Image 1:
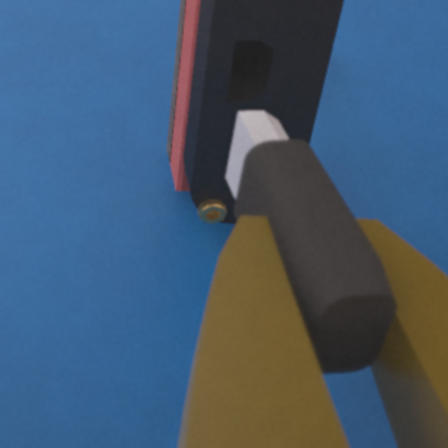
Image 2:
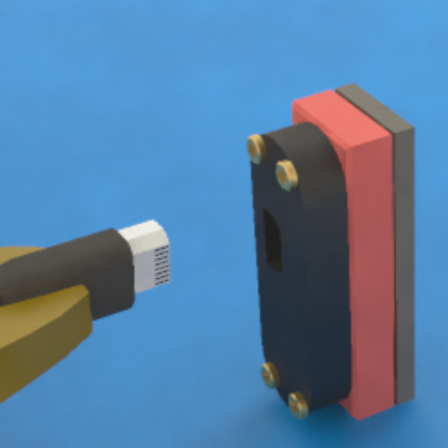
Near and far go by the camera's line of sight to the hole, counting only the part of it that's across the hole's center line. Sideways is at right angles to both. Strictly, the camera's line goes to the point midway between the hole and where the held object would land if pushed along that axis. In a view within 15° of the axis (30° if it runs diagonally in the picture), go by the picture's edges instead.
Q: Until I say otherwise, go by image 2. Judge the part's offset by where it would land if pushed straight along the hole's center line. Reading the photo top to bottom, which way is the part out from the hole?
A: Toward the top
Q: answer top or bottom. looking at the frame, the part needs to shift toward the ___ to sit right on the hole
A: bottom
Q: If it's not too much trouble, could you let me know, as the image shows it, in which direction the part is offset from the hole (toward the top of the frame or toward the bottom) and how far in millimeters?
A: Toward the top of the frame, 5 mm
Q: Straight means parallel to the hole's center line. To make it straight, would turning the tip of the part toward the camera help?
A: Yes
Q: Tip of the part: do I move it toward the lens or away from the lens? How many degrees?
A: Toward the lens, 5°
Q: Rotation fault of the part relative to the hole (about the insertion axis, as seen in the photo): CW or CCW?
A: CW
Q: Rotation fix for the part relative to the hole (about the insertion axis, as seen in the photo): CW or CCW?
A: CCW
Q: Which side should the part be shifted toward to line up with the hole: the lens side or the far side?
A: the lens side
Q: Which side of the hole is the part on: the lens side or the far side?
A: the far side
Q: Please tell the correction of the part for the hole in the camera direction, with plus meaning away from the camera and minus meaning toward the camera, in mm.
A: -4 mm
